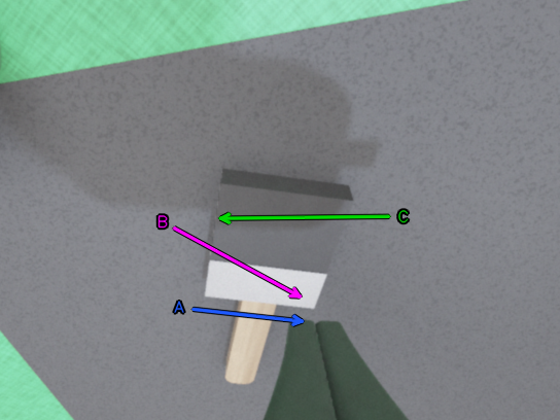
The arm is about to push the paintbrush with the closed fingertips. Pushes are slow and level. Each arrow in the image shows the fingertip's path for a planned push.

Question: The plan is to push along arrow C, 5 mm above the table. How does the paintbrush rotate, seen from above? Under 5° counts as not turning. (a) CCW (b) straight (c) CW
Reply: a
